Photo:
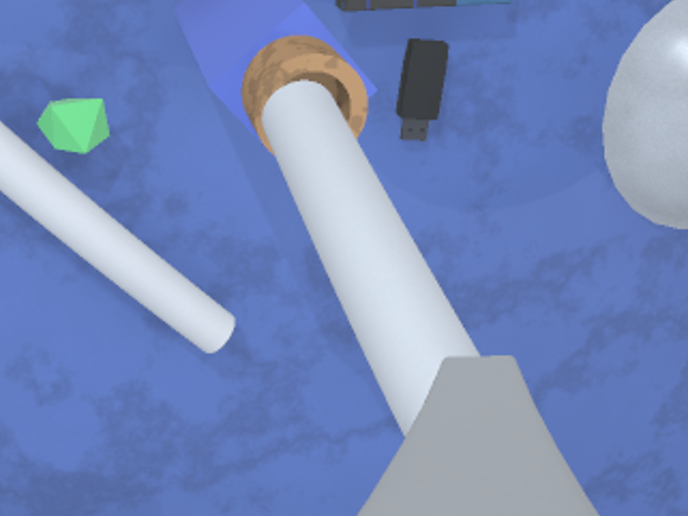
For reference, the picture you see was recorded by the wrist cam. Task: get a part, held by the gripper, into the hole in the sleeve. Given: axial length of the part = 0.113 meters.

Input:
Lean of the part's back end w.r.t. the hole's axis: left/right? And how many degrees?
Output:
Right, 1 deg
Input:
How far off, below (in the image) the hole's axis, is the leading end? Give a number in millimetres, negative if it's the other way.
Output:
-1.1
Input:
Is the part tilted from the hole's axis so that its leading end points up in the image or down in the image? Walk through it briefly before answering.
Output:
Leading end at (298, 113)
50 mm back along its center line: (387, 291)
If it were straight, that would be at (378, 225)
The difference has a component of 72.2 px down in the image
At about 6.25 px/mm, that's 72.2 / 6.25 = 11.6 mm
Its back end leans asin(11.6 / 50) = 13° that way, so its leading end points up in the image
Answer: Up
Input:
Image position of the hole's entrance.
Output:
(311, 110)
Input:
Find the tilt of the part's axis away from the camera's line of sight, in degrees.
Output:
35 deg
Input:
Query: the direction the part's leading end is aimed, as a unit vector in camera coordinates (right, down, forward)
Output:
[-0.47, -0.63, 0.62]
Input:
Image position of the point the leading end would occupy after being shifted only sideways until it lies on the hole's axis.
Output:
(316, 116)
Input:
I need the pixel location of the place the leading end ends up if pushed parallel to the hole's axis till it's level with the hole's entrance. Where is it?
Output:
(294, 108)
